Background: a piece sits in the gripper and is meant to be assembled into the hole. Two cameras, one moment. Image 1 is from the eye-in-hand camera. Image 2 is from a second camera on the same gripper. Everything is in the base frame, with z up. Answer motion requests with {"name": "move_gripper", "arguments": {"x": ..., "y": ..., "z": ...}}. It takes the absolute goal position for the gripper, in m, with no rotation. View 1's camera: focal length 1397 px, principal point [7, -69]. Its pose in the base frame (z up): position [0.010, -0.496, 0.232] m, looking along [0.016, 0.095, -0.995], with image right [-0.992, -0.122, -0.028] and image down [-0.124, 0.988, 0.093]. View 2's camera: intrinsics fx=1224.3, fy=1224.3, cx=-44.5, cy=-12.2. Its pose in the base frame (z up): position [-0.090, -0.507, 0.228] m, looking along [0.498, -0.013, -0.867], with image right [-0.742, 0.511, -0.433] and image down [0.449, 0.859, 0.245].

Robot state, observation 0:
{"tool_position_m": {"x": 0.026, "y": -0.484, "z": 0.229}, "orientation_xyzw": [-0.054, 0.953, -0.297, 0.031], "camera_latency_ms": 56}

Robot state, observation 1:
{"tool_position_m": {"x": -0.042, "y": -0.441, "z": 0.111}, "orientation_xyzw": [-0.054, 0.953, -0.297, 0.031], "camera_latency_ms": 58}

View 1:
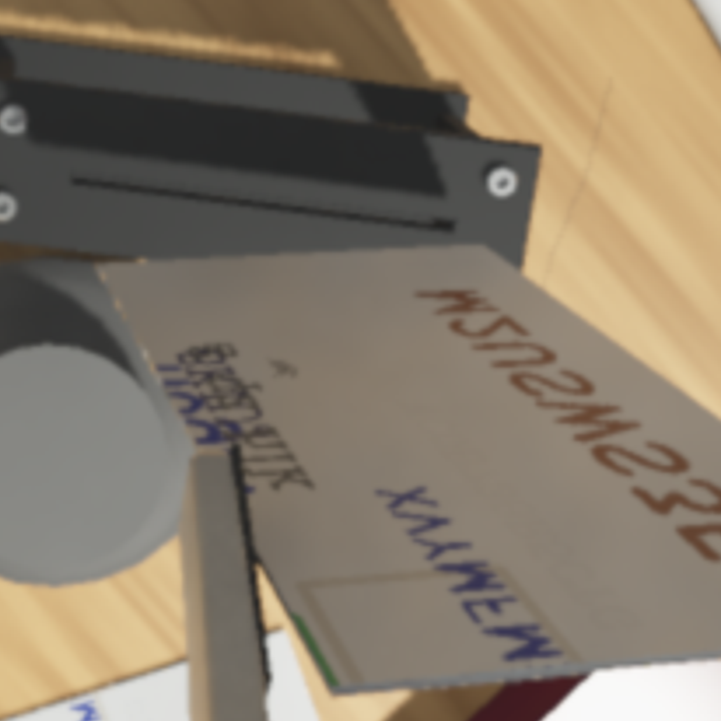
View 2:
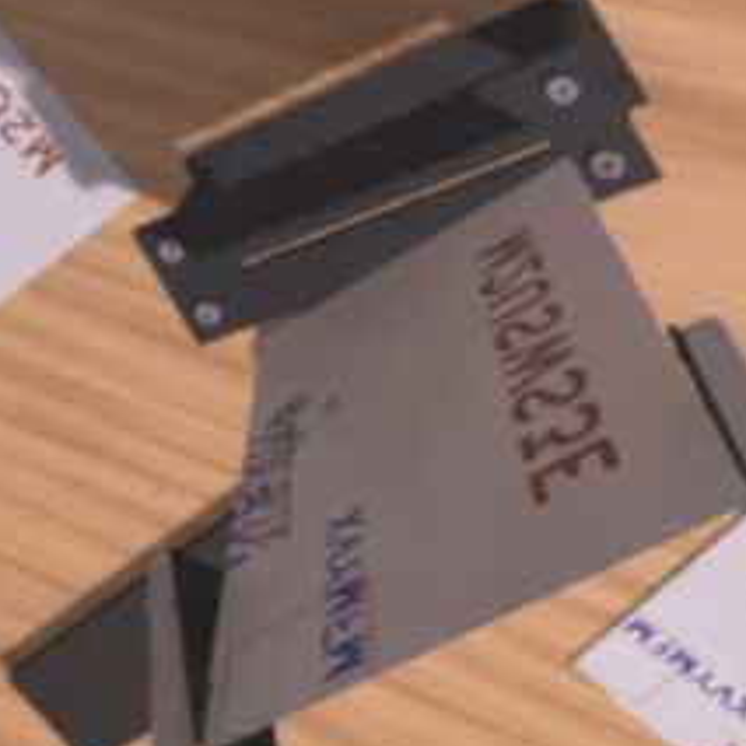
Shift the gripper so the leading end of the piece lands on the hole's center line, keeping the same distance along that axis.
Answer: {"name": "move_gripper", "arguments": {"x": -0.039, "y": -0.445, "z": 0.111}}

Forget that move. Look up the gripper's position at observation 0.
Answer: {"x": 0.026, "y": -0.484, "z": 0.229}

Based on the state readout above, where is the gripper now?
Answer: {"x": -0.042, "y": -0.441, "z": 0.111}
